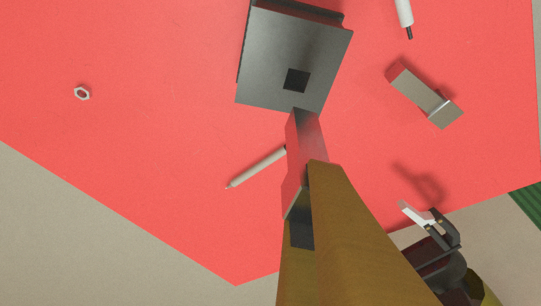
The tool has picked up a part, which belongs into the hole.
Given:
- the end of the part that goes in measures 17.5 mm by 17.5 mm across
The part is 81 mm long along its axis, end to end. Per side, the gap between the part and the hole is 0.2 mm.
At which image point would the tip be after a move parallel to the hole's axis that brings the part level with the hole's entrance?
(295, 92)

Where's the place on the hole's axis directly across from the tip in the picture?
(301, 107)

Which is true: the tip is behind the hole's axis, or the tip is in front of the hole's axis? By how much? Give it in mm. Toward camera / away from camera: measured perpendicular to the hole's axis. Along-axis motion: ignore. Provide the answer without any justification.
9.7 mm behind

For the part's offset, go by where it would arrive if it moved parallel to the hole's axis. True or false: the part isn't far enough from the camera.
False

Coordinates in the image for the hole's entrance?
(296, 81)

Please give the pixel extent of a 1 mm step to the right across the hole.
1.3

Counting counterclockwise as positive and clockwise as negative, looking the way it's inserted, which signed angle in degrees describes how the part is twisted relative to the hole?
-5°

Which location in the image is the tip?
(300, 120)

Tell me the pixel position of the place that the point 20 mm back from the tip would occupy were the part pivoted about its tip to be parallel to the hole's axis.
(303, 137)

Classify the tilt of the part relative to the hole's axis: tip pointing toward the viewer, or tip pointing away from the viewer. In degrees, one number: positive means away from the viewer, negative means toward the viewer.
2

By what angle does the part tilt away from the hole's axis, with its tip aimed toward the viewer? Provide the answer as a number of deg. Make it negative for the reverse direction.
-2
